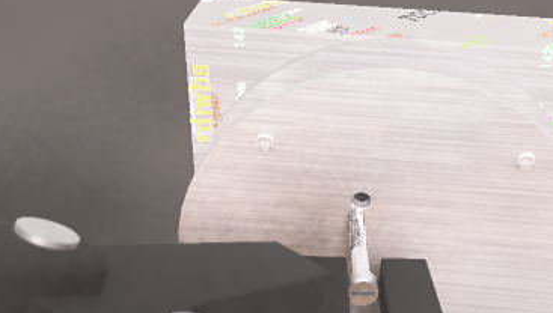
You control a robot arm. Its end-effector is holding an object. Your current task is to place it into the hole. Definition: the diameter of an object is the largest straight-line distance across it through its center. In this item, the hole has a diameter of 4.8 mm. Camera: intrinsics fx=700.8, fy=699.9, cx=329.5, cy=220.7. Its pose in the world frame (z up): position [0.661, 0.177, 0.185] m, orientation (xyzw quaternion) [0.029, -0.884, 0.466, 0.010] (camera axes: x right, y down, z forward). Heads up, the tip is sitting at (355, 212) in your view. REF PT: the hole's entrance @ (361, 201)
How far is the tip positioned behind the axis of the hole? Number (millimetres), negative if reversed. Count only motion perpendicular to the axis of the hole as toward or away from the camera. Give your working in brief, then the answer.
Tip at (355, 212), hole at (361, 201)
Gap along the axis ≈ 4.0 mm
Pushed straight in, it lands at (356, 203)
Its miss has a component of 3.1 px away from the viewer
Scale that way ≈ 3.25 px/mm
Offset = 3.1 / 3.25 = 1.0 mm
So: 1.0
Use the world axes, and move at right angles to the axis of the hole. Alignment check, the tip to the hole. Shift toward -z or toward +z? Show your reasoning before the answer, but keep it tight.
Move to the right ≈ 1.3 mm, along [-1.00, 0.02, 0.02]
Move away from the viewer ≈ -1.0 mm, along [-0.02, 0.00, -1.00]
z: 1.3 × 0.02 + -1.0 × -1.0 = 1.0 mm
So: +z
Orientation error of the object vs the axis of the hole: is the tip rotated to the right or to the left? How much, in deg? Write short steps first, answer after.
Tip at (355, 212)
30 mm back along its center line: (362, 288)
If it were straight, that would be at (350, 287)
The difference has a component of 11.6 px to the right
At about 4.57 px/mm, that's 11.6 / 4.57 = 2.5 mm
Its rear end leans asin(2.5 / 30) = 5° that way, so its tip points to the left
So: 5° left
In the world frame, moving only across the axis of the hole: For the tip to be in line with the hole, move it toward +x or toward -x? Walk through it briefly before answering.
Move to the right ≈ 1.3 mm, along [-1.00, 0.02, 0.02]
Move away from the viewer ≈ -1.0 mm, along [-0.02, 0.00, -1.00]
x: 1.3 × -1.0 + -1.0 × -0.02 = -1.3 mm
So: -x
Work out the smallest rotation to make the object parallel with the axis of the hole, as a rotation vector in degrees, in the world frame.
[0, 0, -5]
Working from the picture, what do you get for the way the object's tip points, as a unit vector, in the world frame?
[0.06, -1.00, 0.00]
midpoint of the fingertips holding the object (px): (362, 274)
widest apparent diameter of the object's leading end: 16 px
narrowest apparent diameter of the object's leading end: 13 px
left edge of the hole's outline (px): (352, 200)
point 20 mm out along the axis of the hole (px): (358, 246)
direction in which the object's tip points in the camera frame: [-0.02, -0.57, 0.82]
